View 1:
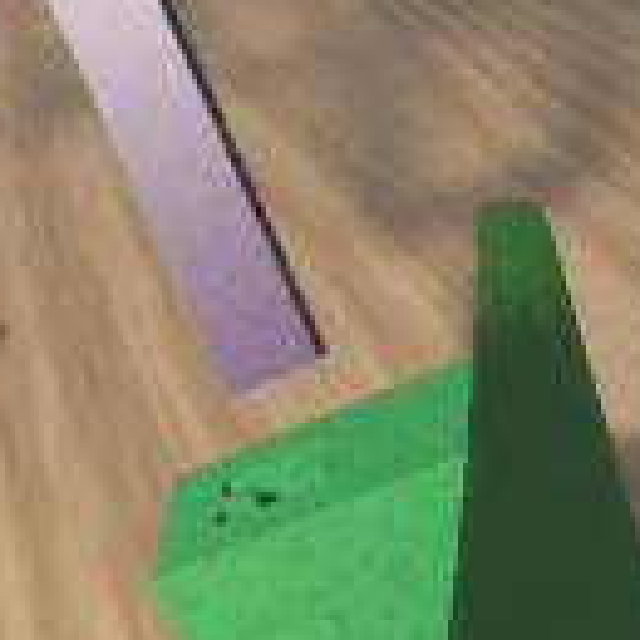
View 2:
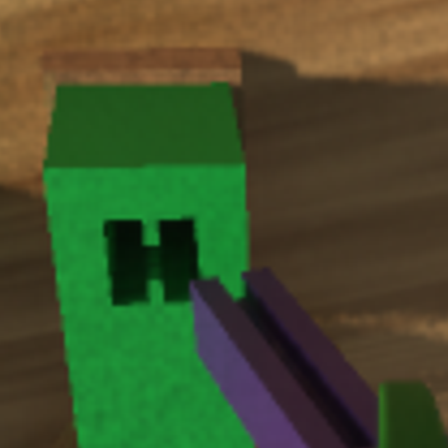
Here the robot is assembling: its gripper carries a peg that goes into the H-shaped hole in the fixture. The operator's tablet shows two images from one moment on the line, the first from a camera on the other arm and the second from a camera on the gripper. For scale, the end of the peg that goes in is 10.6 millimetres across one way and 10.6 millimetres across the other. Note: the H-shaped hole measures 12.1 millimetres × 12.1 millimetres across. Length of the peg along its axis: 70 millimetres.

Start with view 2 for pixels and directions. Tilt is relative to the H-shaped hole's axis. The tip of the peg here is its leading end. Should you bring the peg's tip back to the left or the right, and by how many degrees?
The right, 14°
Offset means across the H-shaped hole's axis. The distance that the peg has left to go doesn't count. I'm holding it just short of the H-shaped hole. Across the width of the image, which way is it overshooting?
To the right.
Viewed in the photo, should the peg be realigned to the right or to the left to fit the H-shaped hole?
Left
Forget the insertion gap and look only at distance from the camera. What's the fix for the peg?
Move it toward the camera.
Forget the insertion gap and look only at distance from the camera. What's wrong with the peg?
Too far from the camera.
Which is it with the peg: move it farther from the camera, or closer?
Move it closer to the camera, 4.1 mm.
